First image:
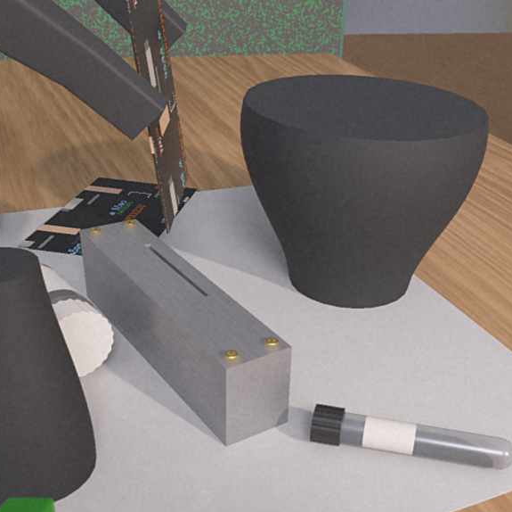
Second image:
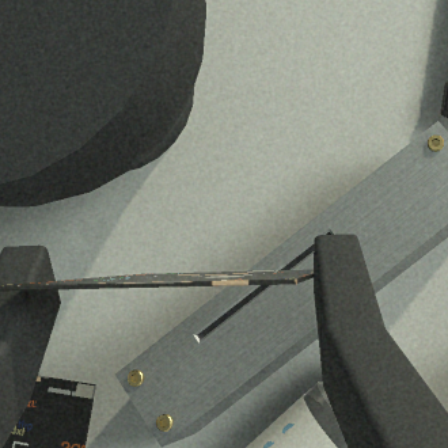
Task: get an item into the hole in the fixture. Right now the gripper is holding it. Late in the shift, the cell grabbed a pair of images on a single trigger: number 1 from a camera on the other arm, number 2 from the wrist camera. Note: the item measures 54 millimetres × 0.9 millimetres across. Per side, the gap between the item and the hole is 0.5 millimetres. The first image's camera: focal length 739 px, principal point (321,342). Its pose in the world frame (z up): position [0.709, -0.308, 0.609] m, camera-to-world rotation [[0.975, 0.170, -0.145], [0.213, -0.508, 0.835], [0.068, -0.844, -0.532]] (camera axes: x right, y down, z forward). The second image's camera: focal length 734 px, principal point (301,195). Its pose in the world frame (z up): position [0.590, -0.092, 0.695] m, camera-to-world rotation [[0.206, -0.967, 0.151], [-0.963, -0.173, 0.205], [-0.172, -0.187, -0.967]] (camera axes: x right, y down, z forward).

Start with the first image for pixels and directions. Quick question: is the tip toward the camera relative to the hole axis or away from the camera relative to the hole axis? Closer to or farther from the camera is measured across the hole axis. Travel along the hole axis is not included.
away
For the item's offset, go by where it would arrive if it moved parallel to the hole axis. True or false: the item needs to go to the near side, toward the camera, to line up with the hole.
True
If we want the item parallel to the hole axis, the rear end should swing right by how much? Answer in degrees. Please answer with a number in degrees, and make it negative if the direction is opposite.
7
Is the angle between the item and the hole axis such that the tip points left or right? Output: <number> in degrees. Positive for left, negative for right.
-7
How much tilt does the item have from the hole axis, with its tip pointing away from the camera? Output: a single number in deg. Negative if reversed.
3
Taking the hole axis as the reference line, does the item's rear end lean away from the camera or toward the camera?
toward
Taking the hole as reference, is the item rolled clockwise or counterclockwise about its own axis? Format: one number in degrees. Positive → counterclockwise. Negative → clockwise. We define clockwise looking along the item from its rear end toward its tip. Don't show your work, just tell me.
-36
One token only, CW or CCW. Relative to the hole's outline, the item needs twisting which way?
CCW
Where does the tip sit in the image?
(178,203)
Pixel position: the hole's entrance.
(176,268)
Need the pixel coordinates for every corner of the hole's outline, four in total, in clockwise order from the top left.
(146,245), (150,244), (209,293), (204,295)
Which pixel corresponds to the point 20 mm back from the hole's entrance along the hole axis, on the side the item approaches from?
(174,225)
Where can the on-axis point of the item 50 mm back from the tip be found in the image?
(157,81)
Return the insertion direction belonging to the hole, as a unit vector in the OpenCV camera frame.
[-0.07, 0.84, 0.53]
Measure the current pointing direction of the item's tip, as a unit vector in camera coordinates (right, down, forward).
[0.04, 0.81, 0.59]
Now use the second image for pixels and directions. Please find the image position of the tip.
(234,273)
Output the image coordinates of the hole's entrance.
(264,285)
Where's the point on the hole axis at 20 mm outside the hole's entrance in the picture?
(249,281)
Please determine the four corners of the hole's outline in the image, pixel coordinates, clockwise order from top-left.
(197,334), (327,232), (331,236), (200,339)
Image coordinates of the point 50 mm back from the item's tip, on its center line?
(190,278)
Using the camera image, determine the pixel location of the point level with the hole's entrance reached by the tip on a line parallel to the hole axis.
(257,280)
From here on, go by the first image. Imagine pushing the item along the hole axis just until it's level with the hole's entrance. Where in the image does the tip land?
(180,266)
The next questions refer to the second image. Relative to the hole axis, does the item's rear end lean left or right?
right
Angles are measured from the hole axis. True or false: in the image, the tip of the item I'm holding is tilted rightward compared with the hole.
False
